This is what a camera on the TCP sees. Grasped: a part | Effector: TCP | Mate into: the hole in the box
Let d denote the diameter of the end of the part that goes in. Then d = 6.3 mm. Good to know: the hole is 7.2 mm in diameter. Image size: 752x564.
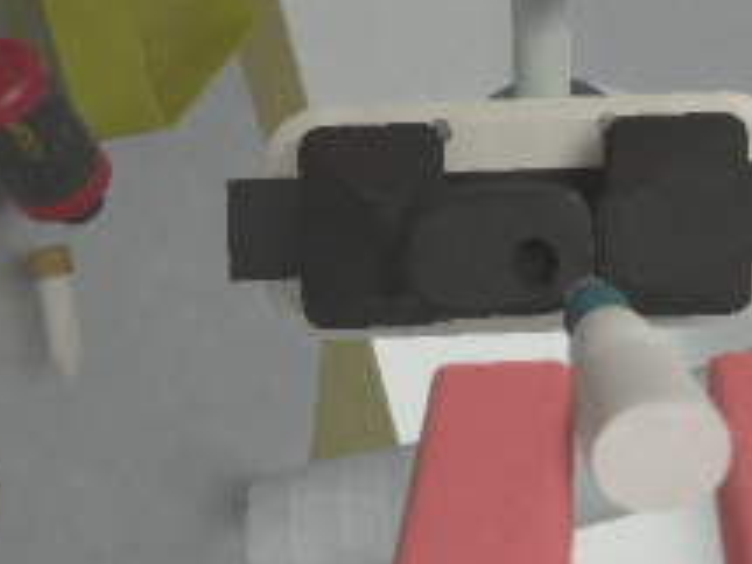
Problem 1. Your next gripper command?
Swing the part's back end 7° left and 3° up in the image, pivoting on its tip. Move the part 8.1 mm left and 3.3 mm up in the image. Then slide it straight in.

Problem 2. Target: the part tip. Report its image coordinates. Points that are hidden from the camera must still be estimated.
[587, 297]

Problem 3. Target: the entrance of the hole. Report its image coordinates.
[533, 263]

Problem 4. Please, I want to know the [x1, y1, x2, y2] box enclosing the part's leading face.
[565, 274, 609, 319]

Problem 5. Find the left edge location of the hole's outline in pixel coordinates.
[509, 263]

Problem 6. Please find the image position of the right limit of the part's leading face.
[610, 296]

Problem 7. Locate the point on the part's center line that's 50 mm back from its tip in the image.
[640, 411]

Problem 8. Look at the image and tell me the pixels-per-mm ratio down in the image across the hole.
6.8

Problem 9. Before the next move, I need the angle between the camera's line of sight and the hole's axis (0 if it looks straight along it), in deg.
9°

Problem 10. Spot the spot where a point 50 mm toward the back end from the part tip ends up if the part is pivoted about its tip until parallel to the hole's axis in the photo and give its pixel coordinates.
[575, 386]

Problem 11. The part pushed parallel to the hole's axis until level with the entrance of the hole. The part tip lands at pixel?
[589, 286]
